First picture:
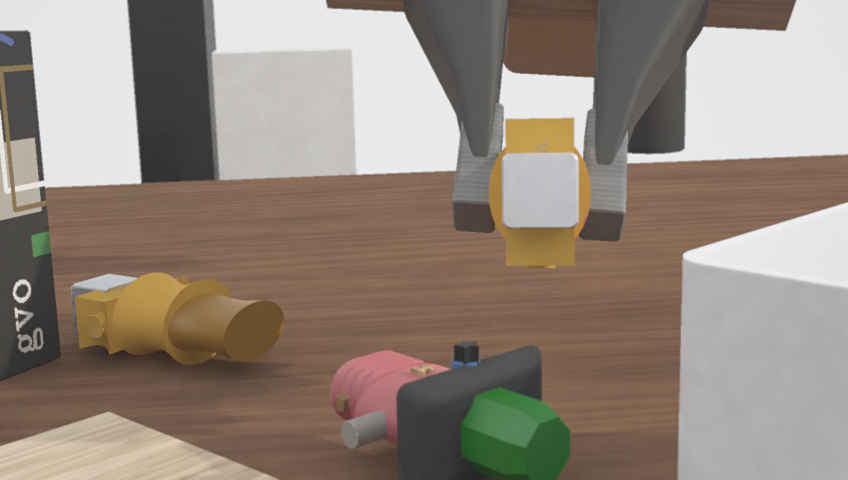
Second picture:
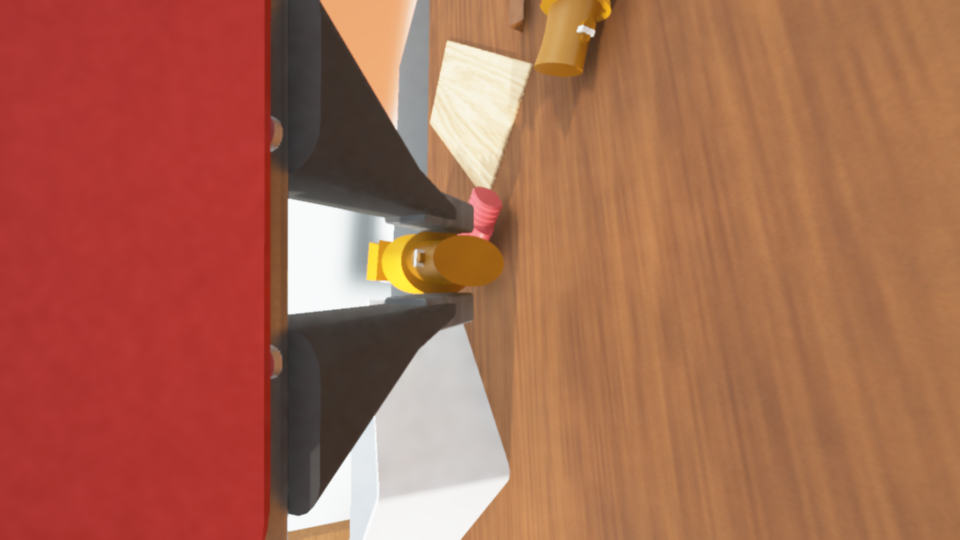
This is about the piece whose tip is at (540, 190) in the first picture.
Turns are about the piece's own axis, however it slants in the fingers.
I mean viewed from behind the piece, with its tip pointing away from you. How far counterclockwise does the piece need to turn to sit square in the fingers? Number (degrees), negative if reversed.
4.3
